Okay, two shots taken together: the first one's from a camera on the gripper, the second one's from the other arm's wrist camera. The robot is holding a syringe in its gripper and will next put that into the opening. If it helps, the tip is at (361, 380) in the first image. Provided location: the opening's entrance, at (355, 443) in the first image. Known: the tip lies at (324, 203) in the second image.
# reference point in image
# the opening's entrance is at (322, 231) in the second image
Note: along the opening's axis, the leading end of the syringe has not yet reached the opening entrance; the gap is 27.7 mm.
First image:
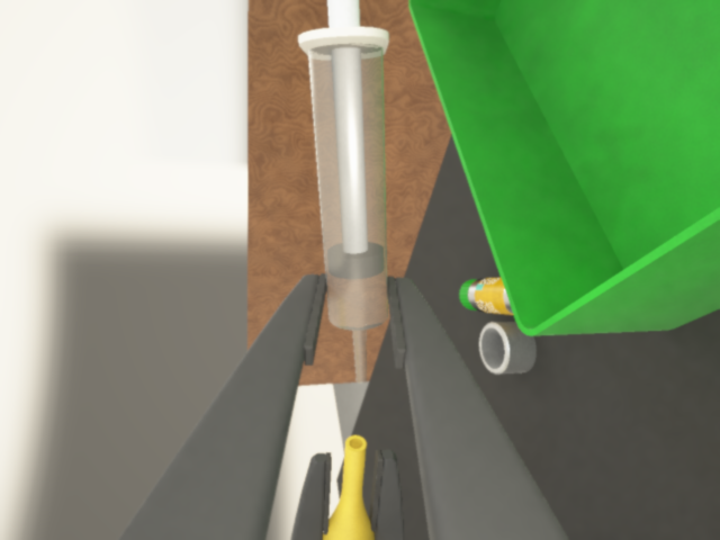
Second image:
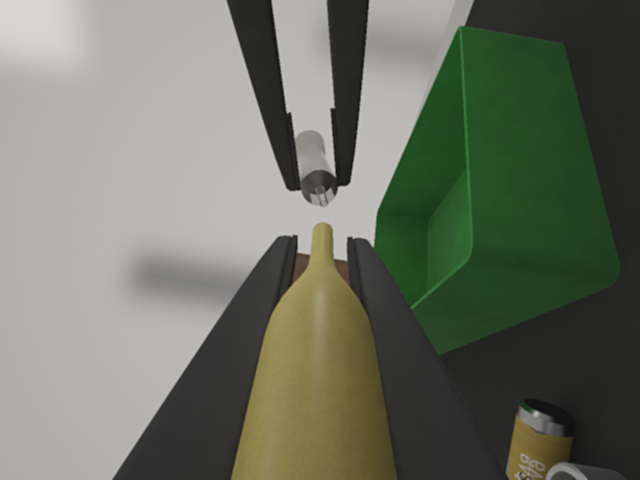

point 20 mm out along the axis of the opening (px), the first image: (359, 398)
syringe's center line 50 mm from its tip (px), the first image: (354, 234)
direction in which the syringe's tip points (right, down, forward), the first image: [0.04, 0.93, 0.35]
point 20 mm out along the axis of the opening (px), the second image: (323, 211)
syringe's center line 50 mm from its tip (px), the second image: (315, 175)
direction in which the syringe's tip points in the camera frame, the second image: [0.08, 0.41, -0.91]
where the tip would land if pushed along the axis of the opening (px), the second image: (323, 230)
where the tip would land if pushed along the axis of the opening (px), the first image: (356, 444)
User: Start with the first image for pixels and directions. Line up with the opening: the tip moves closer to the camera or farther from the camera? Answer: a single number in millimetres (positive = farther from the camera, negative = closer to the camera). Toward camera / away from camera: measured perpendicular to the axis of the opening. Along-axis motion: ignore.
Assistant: 0.4
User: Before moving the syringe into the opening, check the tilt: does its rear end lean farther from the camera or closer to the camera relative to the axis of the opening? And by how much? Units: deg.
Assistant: farther, 1 degree
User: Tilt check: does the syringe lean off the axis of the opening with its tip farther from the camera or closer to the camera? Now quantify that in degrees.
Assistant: closer, 1 degree
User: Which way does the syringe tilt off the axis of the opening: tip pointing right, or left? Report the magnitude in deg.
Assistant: right, 6 degrees
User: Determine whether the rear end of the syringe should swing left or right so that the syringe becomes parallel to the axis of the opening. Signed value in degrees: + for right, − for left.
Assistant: 6
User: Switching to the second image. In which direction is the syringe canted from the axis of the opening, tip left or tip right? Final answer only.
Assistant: right
